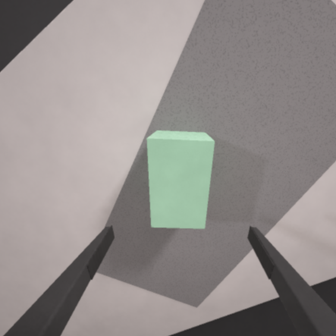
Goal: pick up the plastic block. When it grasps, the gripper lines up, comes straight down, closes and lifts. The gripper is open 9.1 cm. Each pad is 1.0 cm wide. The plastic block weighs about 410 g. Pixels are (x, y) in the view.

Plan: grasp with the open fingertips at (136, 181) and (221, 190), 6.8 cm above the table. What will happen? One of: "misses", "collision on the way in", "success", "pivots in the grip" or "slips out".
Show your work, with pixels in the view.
Way in: clear.
The fingers overlap it by 0.7 cm from their tips.
Width at the pads: 6.2 cm
Once gripped, the pads press on it about 5° from head-on.
Weight: about 410 g
Center of mass: (179, 177), 0.2 cm horizontally from the middle of where it's gripped
The pads can hold that.
Answer: success
